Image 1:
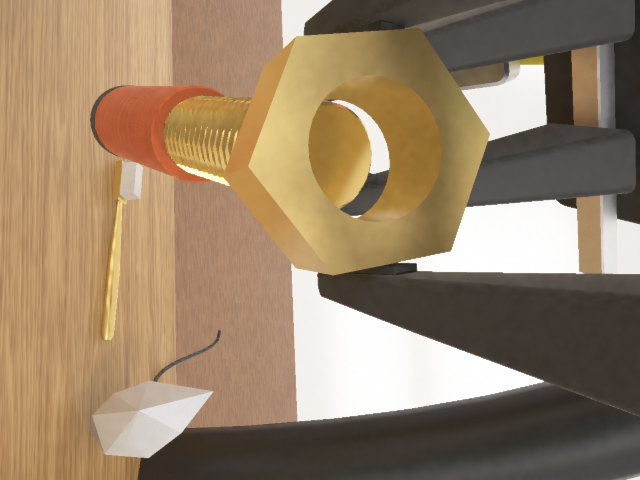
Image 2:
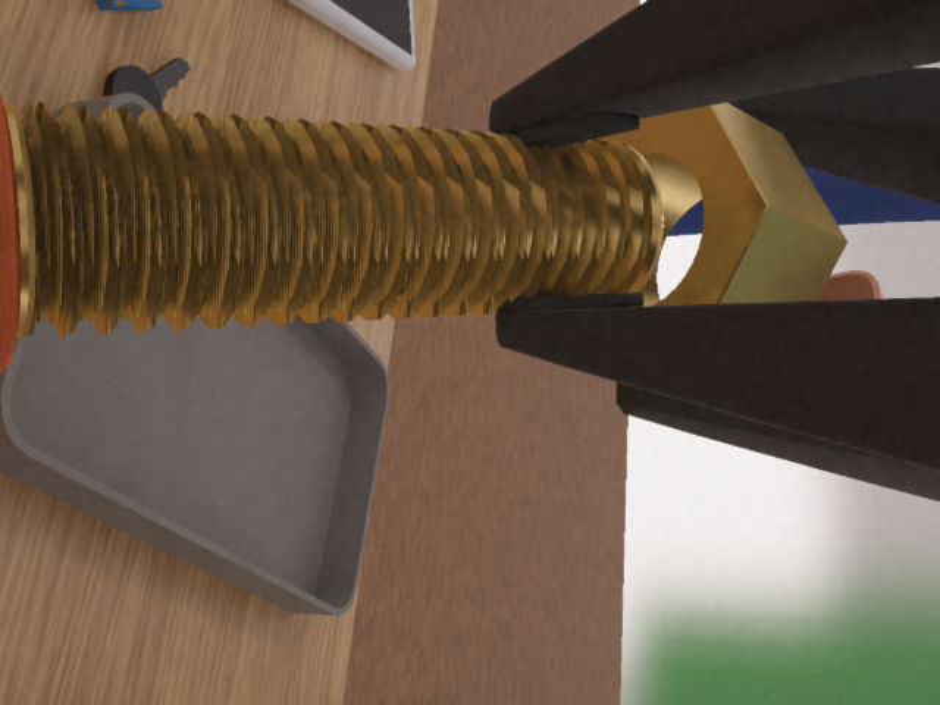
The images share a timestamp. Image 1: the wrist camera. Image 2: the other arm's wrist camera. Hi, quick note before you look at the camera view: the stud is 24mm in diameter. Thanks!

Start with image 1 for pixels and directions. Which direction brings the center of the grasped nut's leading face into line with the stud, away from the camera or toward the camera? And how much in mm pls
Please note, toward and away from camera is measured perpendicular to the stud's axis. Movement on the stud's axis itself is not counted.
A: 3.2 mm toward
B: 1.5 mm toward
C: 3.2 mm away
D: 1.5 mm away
C

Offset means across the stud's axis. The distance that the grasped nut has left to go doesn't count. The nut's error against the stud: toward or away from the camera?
Toward

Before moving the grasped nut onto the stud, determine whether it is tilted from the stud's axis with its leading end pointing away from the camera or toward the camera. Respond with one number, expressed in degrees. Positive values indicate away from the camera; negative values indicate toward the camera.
12

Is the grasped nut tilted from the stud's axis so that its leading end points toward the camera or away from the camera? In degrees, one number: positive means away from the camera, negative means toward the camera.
12
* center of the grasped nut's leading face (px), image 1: [333, 161]
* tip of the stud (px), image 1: [327, 158]
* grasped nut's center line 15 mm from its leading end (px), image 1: [364, 152]
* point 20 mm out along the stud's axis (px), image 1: [384, 168]
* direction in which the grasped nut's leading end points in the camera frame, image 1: [-0.34, -0.01, 0.94]
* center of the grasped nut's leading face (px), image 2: [635, 233]
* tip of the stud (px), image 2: [609, 225]
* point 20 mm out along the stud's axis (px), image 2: [711, 225]
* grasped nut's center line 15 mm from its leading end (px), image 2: [696, 256]
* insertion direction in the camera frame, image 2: [-0.85, 0.06, -0.52]
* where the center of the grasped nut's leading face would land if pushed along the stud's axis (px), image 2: [595, 232]
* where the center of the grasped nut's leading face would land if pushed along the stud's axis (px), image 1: [314, 157]
